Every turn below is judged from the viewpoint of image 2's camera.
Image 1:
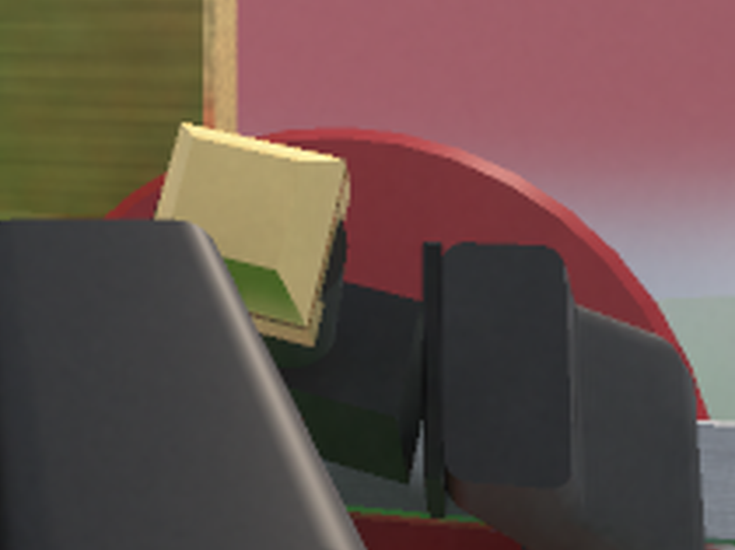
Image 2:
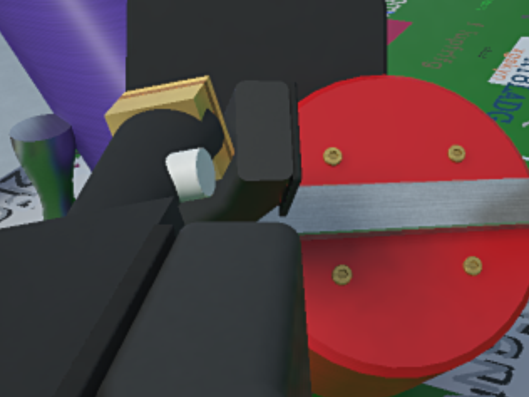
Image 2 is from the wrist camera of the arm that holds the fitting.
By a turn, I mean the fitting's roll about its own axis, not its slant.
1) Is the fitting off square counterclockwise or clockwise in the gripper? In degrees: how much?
Counterclockwise, 12°

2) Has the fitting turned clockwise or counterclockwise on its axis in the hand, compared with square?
Counterclockwise
